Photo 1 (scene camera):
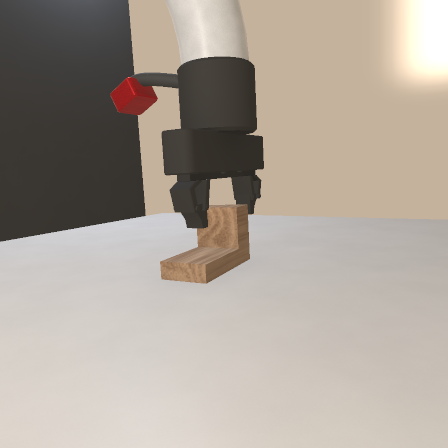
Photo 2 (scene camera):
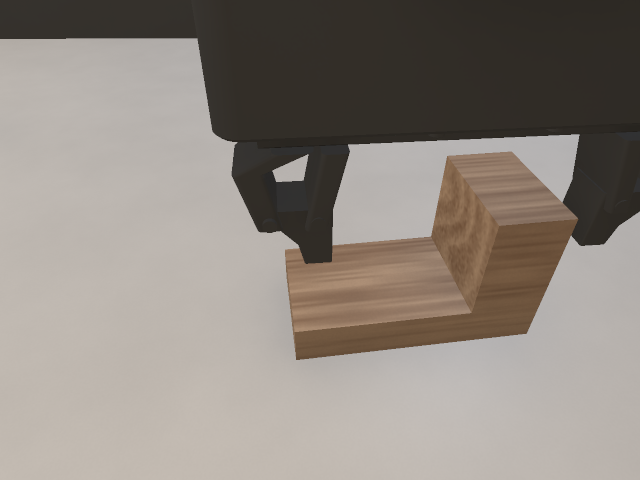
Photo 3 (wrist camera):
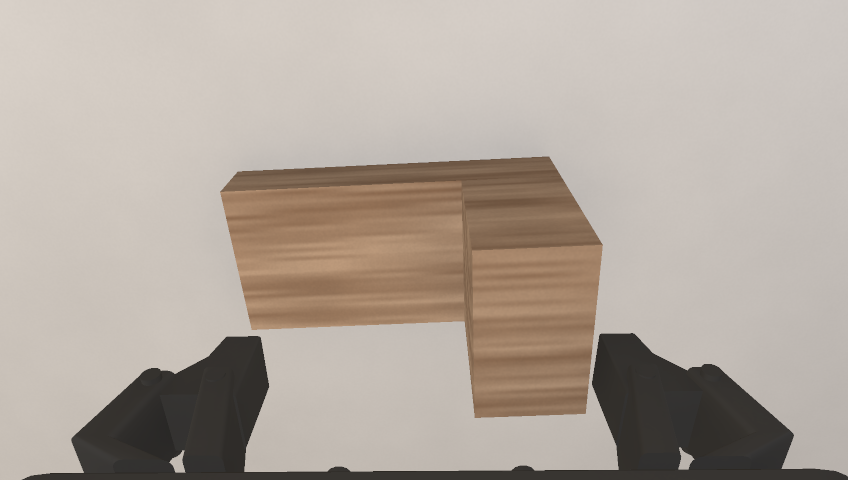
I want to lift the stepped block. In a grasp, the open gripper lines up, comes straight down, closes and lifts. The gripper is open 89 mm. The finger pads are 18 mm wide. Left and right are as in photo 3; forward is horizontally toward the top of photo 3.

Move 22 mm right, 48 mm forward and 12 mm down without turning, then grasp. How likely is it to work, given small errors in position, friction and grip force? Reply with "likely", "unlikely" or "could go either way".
could go either way

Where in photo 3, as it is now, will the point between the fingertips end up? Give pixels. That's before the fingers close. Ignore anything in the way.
(516, 178)

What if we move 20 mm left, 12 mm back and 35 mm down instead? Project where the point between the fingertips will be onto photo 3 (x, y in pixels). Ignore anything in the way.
(367, 322)

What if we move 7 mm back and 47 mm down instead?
(429, 290)

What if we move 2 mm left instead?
(421, 361)
